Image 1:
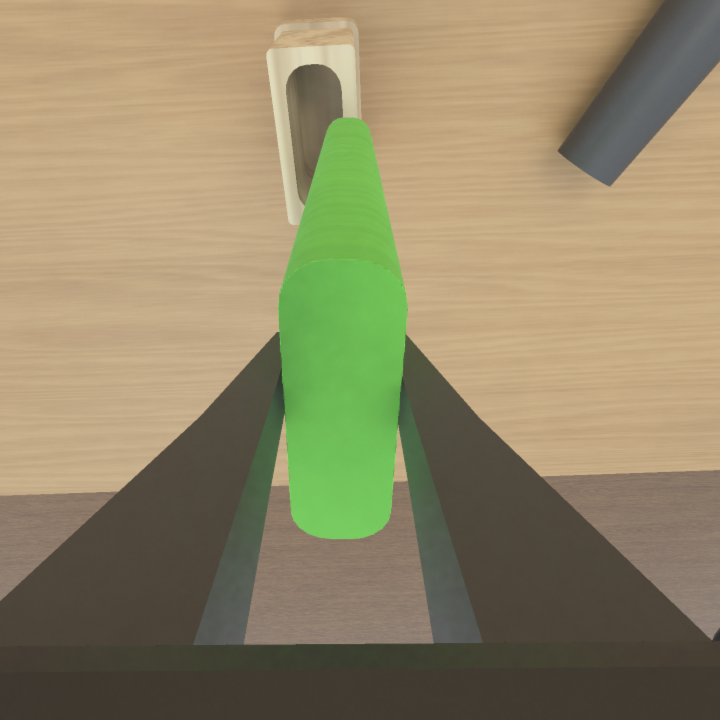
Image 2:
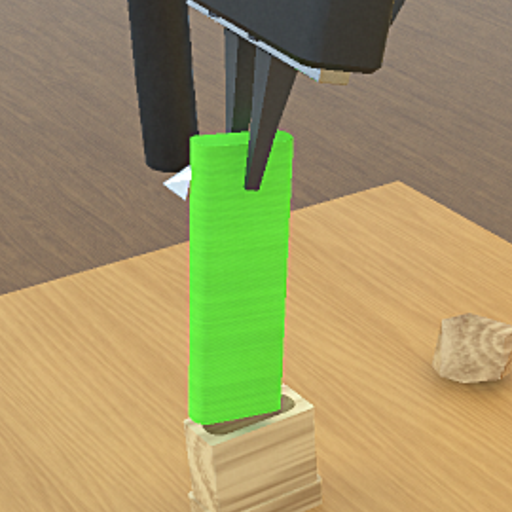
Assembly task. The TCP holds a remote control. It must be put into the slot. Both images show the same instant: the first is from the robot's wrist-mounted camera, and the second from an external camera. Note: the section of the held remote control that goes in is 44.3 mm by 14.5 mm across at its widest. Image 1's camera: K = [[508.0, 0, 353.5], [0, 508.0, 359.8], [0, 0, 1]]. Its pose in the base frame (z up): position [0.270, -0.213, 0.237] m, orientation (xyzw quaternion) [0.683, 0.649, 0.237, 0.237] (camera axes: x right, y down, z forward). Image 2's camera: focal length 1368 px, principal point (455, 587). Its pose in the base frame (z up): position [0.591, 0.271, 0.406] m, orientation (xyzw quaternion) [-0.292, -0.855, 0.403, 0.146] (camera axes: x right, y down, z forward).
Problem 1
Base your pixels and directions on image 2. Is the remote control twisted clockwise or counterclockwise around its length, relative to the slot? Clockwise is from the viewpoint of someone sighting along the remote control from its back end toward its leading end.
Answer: Clockwise
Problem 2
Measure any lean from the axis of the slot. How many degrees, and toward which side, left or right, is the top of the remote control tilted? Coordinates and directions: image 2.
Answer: 6.5 degrees, right
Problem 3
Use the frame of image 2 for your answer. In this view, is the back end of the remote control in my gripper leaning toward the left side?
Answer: No
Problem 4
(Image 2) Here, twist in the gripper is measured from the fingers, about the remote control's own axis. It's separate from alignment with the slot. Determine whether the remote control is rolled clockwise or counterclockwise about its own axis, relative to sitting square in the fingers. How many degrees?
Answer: Clockwise, 0.1 degrees
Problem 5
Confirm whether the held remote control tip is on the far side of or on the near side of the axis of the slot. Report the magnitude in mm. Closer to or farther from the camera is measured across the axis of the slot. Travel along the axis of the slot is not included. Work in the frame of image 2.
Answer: Near side, 13.9 mm
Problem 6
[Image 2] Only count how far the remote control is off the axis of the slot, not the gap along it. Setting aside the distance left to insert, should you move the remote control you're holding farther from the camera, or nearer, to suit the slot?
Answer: Farther
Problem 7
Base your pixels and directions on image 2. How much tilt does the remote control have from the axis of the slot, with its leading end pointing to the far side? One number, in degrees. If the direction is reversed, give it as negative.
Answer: -3.8
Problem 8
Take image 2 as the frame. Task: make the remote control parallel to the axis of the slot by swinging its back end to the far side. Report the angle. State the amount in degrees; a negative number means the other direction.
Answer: -3.8
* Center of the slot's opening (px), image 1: (318, 144)
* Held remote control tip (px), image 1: (347, 189)
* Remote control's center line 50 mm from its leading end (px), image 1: (346, 236)
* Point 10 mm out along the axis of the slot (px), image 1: (317, 153)
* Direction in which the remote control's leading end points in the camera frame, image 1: [0.00, -0.53, 0.85]
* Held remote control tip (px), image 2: (235, 411)
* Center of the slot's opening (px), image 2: (249, 414)
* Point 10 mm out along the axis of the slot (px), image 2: (247, 395)
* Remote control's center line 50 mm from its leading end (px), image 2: (238, 310)
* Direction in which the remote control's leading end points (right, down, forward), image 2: [-0.11, 0.82, 0.56]
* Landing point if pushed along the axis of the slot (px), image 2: (237, 430)
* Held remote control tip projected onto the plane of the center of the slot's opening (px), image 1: (347, 178)
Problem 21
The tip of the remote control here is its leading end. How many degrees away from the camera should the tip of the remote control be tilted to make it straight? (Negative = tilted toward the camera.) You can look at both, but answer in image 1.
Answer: -7.4°
